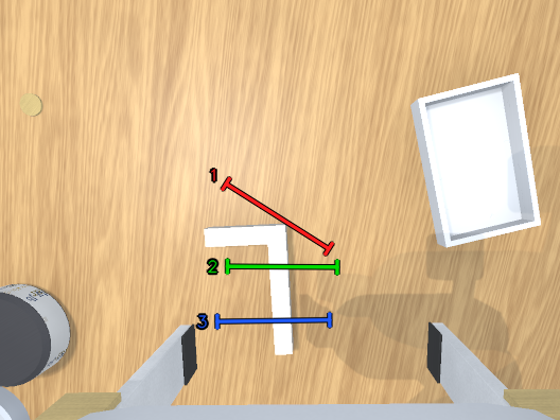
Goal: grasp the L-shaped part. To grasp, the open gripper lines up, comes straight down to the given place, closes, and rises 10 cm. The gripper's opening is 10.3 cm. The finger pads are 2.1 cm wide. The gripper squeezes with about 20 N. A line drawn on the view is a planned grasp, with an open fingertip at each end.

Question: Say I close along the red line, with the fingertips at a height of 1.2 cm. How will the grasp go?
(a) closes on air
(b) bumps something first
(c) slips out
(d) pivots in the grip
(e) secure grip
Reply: c
